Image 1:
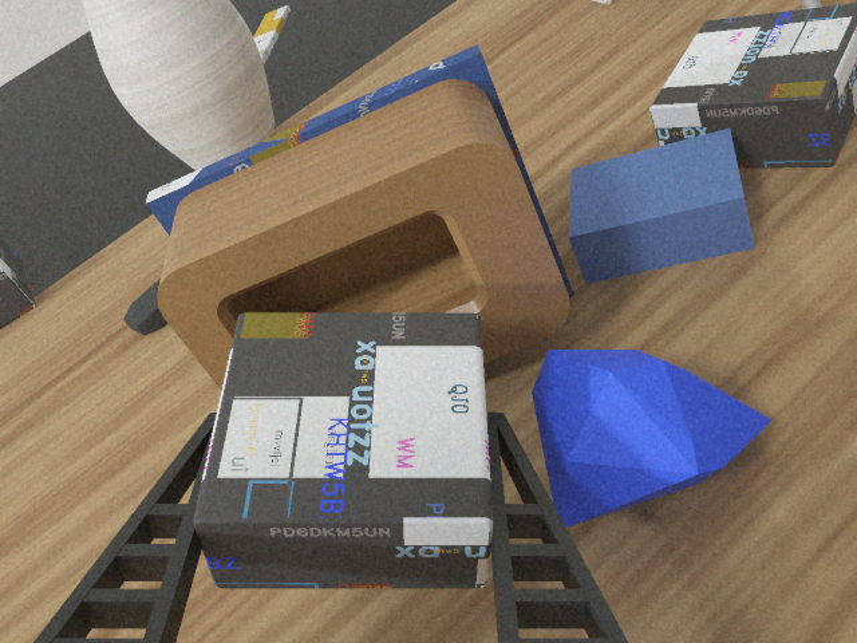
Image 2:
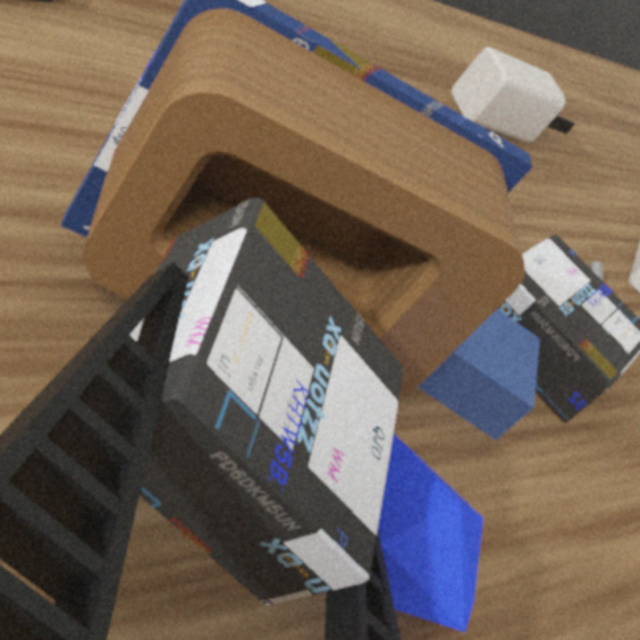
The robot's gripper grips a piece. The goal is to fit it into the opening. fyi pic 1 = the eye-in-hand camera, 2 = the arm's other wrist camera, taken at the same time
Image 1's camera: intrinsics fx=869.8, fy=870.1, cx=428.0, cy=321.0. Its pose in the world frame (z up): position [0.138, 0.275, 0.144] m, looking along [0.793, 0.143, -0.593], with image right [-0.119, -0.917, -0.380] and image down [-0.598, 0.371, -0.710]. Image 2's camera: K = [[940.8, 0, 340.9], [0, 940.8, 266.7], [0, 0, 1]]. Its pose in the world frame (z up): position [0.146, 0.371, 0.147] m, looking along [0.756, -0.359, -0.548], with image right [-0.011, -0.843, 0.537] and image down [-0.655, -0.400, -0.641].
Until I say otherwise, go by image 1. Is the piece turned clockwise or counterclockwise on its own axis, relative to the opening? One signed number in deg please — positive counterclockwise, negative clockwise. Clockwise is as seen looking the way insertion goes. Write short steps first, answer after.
Across its leading end, its midline runs from [248, 349] to [475, 349]
Matched to the opening, that would run from [262, 377] to [468, 319]
So it's rolled about 22° clockwise
So: -22
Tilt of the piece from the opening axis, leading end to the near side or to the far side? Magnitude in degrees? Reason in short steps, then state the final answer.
Leading end at [362, 349]
30 mm back along its center line: [352, 475]
If it were straight, that would be at [372, 459]
The difference has a component of 16.3 px to the far side
At about 4.07 px/mm, that's 16.3 / 4.07 = 4.0 mm
Its rear end leans asin(4.0 / 30) = 8° that way, so its leading end points to the near side
So: Near side, 8°
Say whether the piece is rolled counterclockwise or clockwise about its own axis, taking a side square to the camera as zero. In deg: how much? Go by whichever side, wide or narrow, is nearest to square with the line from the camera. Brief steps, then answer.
Across its leading end, its midline runs from [248, 349] to [475, 349]
Square to the camera, that would run from [247, 341] to [474, 357]
So it's rolled about 6° counterclockwise
So: Counterclockwise, 6°
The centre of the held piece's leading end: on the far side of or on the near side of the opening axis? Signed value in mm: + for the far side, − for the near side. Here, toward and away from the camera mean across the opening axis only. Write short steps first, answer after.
Image 1: leading end at [362, 349], opening at [354, 305]
Image 2: leading end at [291, 306], opening at [297, 255]
Let g be the gap along the axis, d the offset away from image 1's camera, and s the offset to the right in image 1
s ≈ 0.7 mm
In image 1 it looks 8.8 mm out along the axis: 0.59 g + 0.81 d = 8.8
In image 2 it looks -0.9 mm across the axis (right is positive): -0.77 d + 0.64 s = -0.9
Solving: g = 12.5 mm, d = 1.8 mm
So: +1.8
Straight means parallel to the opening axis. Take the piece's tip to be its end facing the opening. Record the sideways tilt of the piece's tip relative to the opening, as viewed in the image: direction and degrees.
Right, 7°
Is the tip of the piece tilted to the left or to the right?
The tip is tilted to the right.
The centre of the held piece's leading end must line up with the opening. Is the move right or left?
Left
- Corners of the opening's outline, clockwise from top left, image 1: [221, 307], [440, 214], [482, 303], [278, 385]
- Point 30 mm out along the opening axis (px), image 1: [363, 402]
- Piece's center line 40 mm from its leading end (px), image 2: [236, 481]
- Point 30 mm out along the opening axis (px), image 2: [293, 370]
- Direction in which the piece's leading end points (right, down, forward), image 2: [0.17, -0.63, 0.76]
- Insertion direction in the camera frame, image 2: [-0.01, -0.65, 0.76]
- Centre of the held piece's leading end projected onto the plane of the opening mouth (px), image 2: [293, 261]
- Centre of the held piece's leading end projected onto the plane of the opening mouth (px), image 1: [358, 311]
